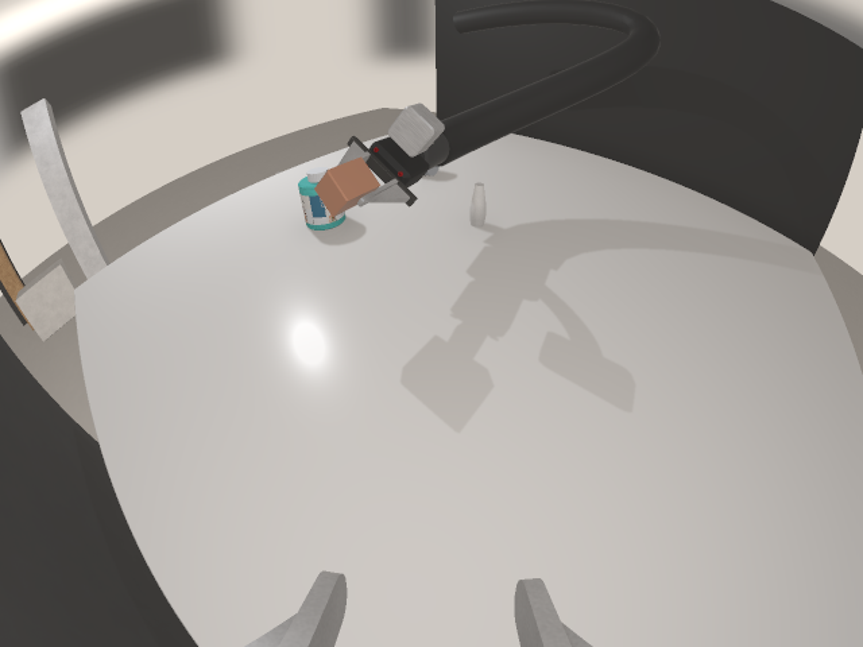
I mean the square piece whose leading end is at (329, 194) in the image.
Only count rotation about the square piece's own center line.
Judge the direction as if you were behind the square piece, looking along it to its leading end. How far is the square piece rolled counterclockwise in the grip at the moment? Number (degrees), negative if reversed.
10

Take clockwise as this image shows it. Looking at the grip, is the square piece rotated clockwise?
yes

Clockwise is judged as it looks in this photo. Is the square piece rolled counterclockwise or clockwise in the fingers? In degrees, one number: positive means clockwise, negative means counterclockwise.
10

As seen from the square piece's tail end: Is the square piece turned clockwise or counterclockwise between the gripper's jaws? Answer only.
counterclockwise
